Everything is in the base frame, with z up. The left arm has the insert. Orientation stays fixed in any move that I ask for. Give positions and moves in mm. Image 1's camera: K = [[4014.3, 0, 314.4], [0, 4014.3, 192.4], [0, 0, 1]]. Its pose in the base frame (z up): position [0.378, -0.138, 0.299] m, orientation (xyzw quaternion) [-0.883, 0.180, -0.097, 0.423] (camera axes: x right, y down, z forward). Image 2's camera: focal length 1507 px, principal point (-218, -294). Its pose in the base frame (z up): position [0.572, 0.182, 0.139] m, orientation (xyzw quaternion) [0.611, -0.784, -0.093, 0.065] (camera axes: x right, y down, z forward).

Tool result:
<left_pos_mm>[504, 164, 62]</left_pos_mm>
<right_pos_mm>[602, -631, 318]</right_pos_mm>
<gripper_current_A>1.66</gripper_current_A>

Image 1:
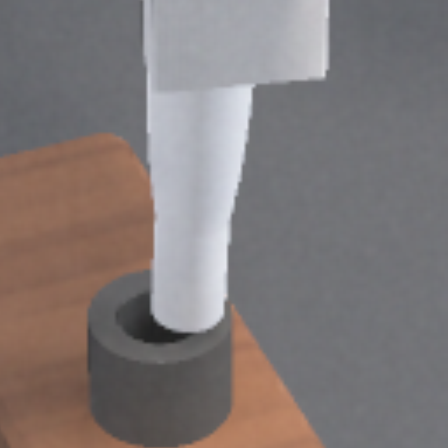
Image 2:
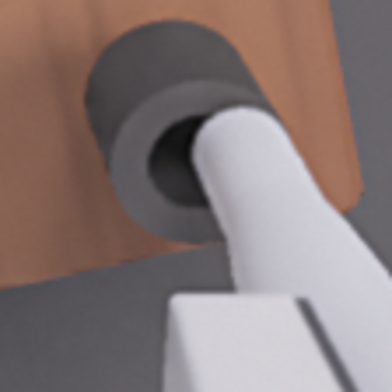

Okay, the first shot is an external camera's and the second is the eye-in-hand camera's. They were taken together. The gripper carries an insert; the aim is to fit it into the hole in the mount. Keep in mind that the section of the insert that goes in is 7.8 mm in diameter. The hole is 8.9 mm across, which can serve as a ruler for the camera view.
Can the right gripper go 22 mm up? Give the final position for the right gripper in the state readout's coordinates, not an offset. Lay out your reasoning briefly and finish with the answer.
Now at [602, -631, 318]
Move by [0, 0, 22]
x: 602 + 0 = 602
y: -631 + 0 = -631
z: 318 + 22 = 340
Answer: [602, -631, 340]
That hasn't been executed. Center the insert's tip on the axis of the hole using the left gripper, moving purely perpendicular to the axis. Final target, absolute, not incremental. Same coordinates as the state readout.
[502, 167, 62]
